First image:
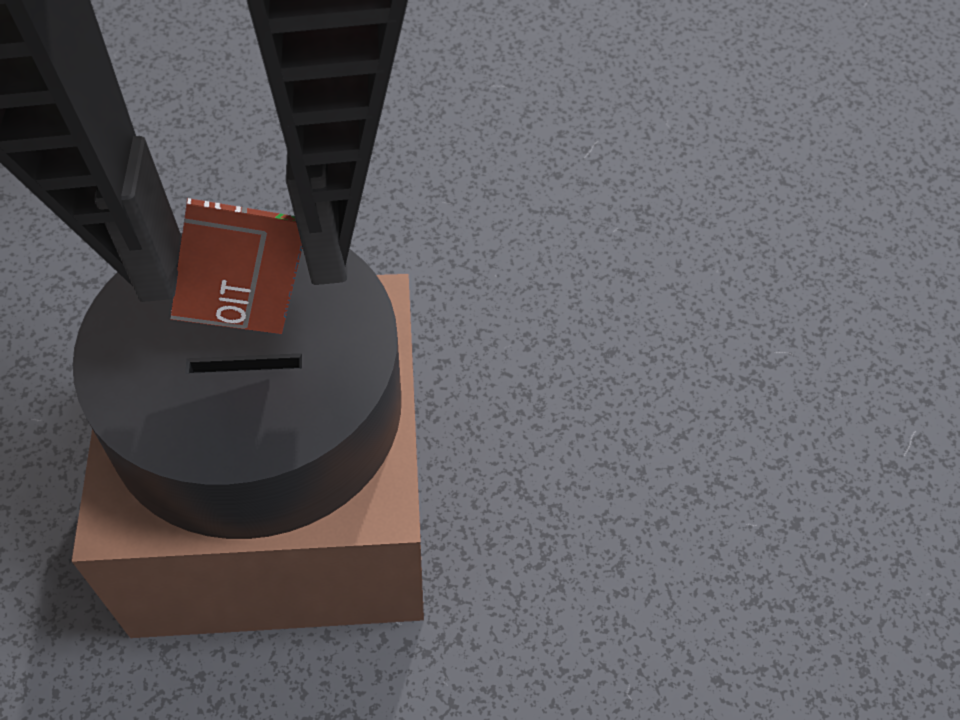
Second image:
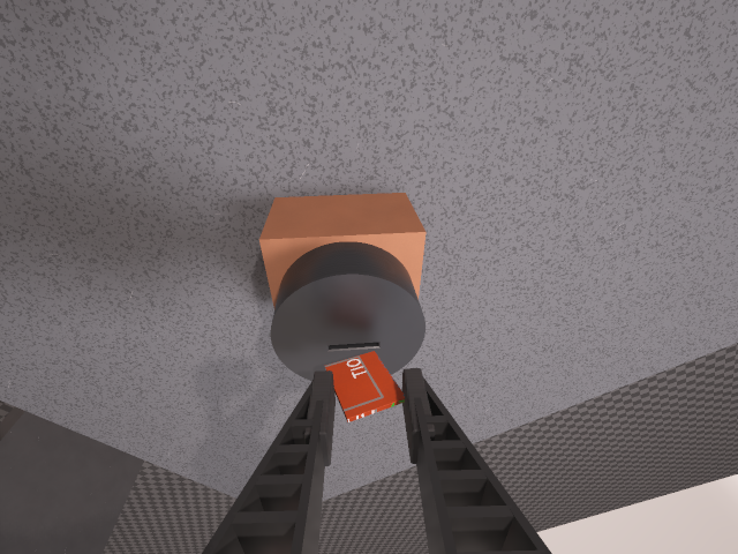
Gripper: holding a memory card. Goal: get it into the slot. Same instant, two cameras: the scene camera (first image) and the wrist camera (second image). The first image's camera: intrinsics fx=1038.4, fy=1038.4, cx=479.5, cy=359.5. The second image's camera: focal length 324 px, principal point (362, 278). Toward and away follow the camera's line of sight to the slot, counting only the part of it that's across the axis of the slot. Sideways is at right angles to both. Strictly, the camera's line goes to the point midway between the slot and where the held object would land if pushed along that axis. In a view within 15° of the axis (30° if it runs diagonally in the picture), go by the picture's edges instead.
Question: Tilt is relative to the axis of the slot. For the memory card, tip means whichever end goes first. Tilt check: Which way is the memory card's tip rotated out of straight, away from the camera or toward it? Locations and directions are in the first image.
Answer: The tip is rotated 6° toward the camera.
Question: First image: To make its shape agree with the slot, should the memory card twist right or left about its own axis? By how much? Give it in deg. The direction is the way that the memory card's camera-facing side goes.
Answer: 1 degree left
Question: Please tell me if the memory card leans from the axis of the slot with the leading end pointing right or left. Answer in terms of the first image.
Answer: left
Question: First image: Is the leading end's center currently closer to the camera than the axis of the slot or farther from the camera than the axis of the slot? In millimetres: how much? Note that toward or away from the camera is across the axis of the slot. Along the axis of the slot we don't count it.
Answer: 4 mm farther
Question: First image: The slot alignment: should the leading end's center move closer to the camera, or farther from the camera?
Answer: closer
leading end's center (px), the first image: (227, 324)
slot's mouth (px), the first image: (244, 363)
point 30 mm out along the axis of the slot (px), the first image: (220, 282)
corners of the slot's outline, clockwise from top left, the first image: (189, 360), (299, 355), (298, 366), (188, 371)
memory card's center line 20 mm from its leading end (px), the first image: (240, 255)
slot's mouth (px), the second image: (353, 346)
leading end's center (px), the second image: (350, 359)
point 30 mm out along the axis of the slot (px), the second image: (357, 400)
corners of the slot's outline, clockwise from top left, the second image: (328, 346), (378, 343), (378, 347), (328, 350)
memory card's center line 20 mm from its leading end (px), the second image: (366, 388)
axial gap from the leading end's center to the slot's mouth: 11 mm
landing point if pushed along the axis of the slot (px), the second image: (349, 342)
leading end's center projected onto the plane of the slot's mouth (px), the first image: (235, 351)
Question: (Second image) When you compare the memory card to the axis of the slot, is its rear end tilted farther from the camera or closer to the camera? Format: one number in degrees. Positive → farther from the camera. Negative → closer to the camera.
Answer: -11
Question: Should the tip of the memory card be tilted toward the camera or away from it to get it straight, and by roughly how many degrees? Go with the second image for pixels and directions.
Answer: Toward the camera, 11°
